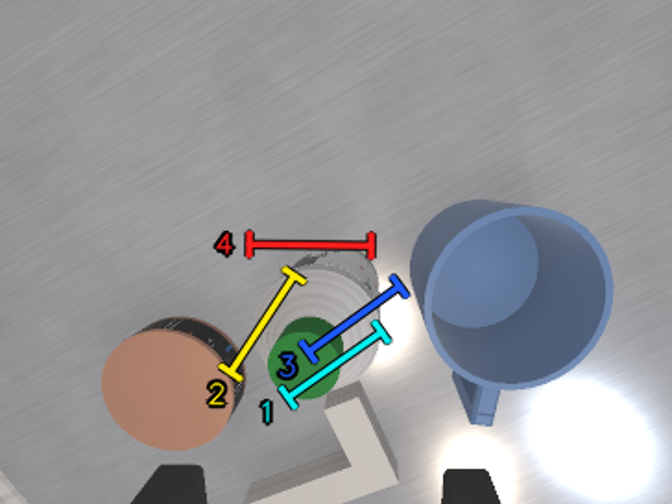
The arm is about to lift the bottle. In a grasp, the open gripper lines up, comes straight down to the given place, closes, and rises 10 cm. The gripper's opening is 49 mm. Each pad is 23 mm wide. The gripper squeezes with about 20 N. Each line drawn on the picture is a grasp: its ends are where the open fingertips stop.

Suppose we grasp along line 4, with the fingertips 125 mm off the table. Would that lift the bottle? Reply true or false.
false
